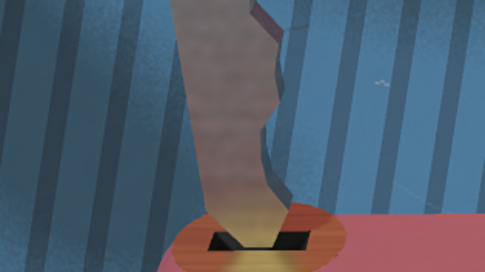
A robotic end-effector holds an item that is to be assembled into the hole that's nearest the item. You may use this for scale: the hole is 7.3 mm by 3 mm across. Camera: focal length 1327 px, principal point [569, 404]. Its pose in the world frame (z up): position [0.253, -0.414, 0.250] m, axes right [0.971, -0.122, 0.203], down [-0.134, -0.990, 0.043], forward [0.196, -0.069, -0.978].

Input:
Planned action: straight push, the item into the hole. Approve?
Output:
Yes. It's lined up and straight, so guide it straight in.

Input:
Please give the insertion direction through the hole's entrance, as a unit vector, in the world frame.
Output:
[0.00, -0.84, -0.55]

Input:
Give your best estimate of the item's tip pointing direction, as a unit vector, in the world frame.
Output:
[0.00, -0.84, -0.55]

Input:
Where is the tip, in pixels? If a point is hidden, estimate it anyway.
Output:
[261, 238]

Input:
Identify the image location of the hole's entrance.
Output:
[259, 241]

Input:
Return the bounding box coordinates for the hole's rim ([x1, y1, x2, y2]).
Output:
[207, 231, 310, 251]

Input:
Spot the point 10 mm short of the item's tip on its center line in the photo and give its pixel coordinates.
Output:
[242, 114]

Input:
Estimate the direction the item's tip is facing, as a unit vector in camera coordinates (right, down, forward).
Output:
[-0.01, 0.81, 0.59]

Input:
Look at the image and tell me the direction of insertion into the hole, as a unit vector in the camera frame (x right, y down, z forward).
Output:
[-0.01, 0.81, 0.59]

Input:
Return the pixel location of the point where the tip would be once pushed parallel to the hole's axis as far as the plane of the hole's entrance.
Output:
[261, 240]
